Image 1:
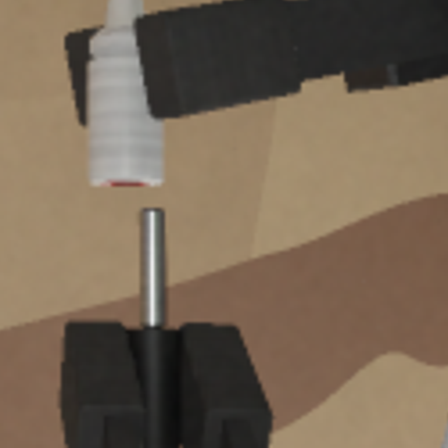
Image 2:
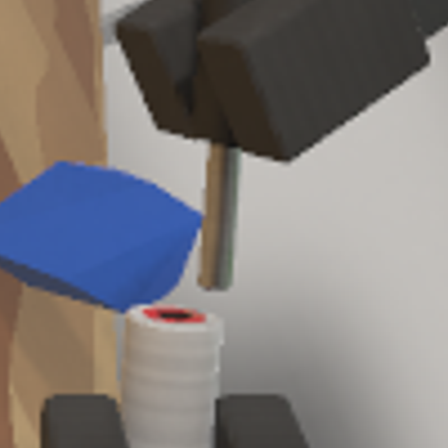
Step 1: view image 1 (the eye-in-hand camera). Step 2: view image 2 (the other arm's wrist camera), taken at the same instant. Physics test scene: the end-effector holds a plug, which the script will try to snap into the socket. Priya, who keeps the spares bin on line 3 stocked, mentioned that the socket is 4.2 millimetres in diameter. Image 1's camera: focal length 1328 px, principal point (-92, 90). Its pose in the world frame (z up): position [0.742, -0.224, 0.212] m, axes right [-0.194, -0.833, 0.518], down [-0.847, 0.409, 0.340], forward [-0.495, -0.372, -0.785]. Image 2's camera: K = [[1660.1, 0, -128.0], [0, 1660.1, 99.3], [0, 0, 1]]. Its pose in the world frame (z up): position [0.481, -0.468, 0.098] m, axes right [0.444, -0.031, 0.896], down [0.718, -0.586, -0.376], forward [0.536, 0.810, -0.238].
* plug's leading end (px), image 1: (152, 207)
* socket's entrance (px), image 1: (125, 183)
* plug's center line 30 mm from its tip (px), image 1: (153, 410)
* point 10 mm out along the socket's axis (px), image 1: (126, 248)
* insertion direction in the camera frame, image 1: [0.02, -0.99, 0.16]
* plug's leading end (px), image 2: (214, 289)
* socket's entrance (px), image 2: (173, 315)
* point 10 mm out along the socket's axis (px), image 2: (180, 233)
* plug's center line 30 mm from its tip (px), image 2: (234, 37)
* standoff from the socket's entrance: 4 mm
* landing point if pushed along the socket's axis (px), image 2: (211, 321)
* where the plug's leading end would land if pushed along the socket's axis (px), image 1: (151, 182)
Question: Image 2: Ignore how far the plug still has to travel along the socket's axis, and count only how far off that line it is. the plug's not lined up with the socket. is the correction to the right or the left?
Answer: to the left
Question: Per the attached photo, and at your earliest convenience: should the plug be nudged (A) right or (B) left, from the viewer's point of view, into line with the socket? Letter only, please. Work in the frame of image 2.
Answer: B
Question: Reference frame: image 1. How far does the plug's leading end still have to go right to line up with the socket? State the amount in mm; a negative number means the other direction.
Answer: -4
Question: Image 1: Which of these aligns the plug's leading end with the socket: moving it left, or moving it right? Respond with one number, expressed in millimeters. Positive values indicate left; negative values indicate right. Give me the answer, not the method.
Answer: 4
